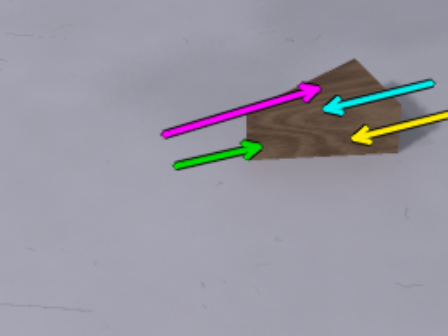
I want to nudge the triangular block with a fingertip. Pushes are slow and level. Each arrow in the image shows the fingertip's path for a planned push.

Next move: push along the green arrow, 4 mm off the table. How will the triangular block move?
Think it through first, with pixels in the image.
The push goes from (176, 165) to (258, 146).
In the image, it goes mostly right.
The center of mass is at (333, 115). Projected to the push's height, it's at (332, 130).
The push's line passes through the center of mass.
Pushing right, through the center of mass, slides it with almost no turn.
Answer: It slides along with almost no turn.
